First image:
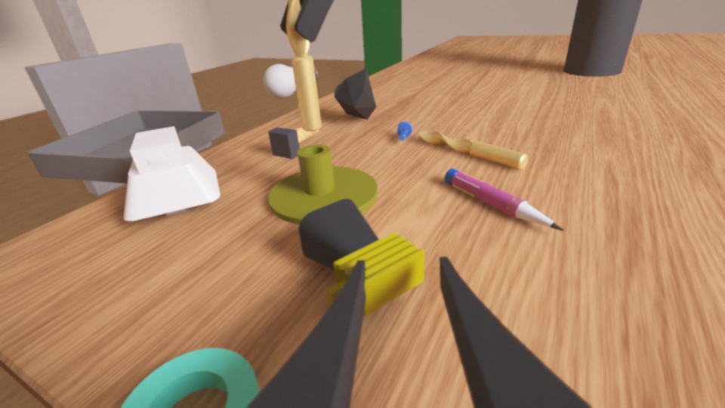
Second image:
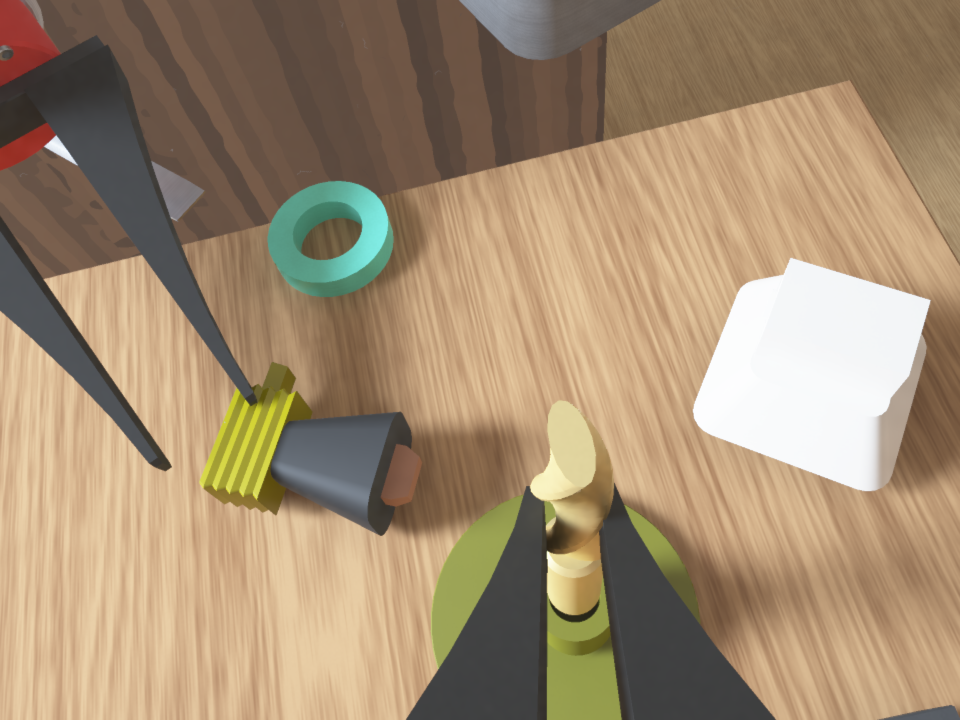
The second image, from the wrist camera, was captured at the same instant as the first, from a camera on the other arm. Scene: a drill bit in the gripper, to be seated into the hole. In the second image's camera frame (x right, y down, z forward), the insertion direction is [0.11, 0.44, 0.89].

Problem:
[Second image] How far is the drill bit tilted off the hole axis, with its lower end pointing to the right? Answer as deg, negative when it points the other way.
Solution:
0
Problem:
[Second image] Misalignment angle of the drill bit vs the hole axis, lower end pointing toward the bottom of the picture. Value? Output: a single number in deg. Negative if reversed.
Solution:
0
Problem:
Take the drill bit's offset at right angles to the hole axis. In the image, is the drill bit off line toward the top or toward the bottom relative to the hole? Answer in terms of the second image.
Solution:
Toward the bottom
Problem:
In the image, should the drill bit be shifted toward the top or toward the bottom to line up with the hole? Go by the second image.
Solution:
Toward the top
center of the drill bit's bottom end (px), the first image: (312, 128)
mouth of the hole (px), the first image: (313, 150)
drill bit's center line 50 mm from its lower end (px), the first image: (299, 44)
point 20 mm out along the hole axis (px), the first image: (309, 121)
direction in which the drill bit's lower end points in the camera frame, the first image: [0.07, 0.86, 0.51]
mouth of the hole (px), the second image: (574, 595)
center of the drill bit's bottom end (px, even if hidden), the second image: (573, 588)
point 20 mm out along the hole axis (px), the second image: (573, 579)
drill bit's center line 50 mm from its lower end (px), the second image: (572, 534)
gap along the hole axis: 14.6 mm
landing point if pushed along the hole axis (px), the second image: (574, 599)
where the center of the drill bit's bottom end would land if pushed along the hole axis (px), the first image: (315, 150)
